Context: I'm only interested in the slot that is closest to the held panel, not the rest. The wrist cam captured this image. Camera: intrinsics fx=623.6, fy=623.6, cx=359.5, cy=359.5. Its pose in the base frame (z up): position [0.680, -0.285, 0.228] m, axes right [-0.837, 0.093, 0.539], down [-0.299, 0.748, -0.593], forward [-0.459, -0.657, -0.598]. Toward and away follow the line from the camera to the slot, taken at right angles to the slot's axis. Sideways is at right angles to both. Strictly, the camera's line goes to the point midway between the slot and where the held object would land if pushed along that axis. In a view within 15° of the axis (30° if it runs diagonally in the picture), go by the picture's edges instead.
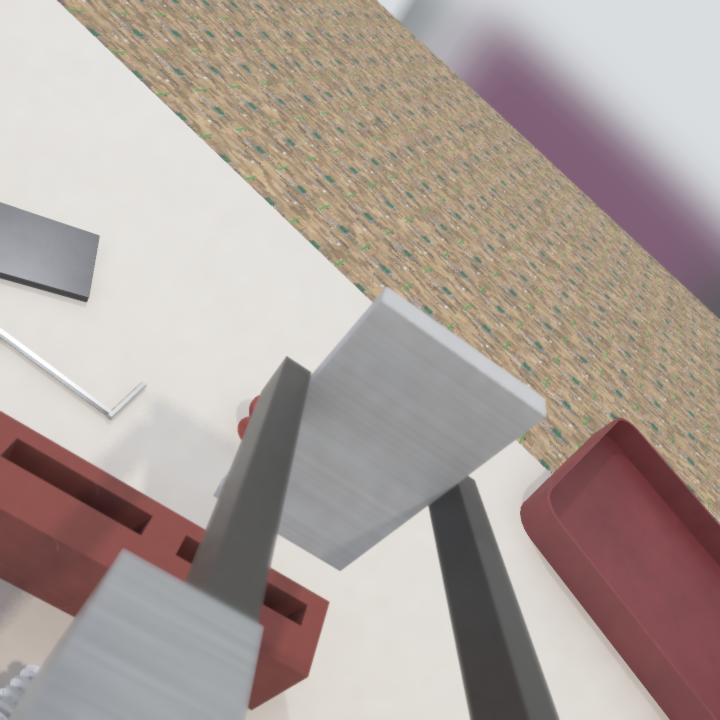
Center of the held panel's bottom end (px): (281, 526)
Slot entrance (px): (244, 580)
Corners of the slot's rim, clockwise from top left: (186, 535), (307, 604), (301, 625), (175, 554)
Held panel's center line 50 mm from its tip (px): (369, 444)
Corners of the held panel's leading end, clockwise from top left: (221, 480), (344, 554), (339, 571), (212, 496)
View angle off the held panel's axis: 38°
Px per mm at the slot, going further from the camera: 2.7
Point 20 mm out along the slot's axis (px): (271, 556)
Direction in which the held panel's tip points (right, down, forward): [-0.54, 0.59, 0.60]
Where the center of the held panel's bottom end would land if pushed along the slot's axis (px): (243, 561)
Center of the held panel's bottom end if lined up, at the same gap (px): (281, 547)
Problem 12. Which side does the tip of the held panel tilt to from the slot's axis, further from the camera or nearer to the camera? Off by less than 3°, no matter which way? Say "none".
none
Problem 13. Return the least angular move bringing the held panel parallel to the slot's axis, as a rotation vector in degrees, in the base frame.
[0, 0, 0]
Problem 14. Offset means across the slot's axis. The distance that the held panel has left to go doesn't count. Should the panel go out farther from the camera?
No
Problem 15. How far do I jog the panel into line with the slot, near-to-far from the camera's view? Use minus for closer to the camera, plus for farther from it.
-4.7 mm
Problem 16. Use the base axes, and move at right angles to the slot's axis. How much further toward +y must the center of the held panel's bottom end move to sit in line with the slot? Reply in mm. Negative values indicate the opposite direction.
6.7
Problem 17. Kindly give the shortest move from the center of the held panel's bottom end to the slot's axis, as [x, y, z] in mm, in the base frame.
[-0.2, 6.7, 0.0]
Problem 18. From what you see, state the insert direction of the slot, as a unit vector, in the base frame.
[0.00, 0.00, -1.00]
